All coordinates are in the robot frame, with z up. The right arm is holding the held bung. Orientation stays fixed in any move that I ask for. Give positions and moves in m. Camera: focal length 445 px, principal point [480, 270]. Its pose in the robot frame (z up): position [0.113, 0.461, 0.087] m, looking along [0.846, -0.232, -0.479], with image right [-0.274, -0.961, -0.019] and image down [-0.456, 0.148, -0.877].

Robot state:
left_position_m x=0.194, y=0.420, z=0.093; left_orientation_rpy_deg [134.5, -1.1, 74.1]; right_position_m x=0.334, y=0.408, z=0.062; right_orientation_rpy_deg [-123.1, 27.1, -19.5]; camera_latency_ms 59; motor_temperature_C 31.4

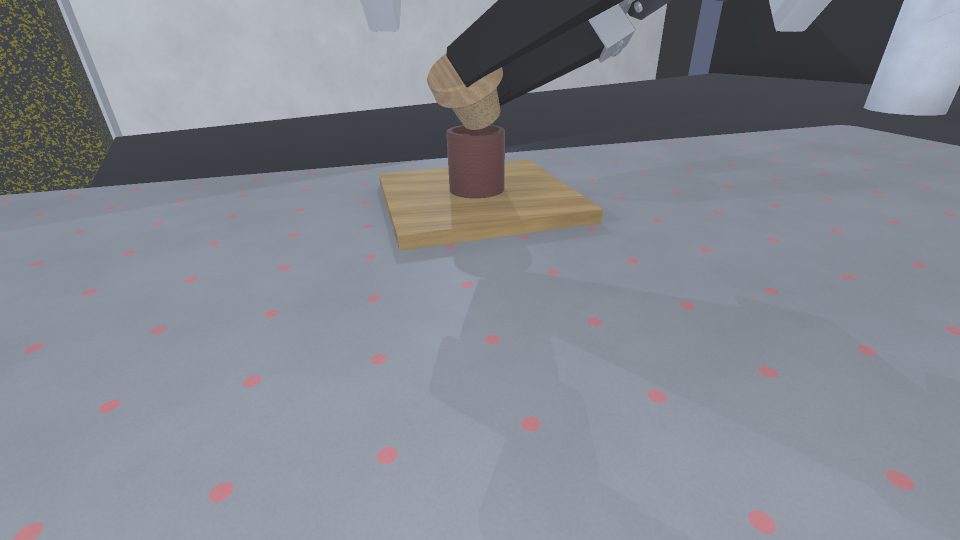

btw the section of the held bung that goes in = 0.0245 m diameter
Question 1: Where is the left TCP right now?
x=0.194, y=0.420, z=0.093

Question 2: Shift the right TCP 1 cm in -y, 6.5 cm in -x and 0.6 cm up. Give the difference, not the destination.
x=-0.065, y=-0.010, z=0.006
